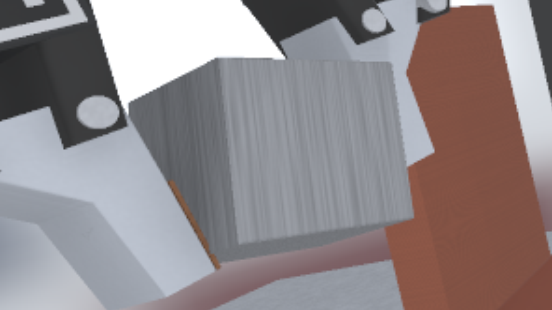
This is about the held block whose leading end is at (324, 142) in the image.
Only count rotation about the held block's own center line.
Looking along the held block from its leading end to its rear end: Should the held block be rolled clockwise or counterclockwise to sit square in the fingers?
counterclockwise
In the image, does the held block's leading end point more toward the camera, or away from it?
toward
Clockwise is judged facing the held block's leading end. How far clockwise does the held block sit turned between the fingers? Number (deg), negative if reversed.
21
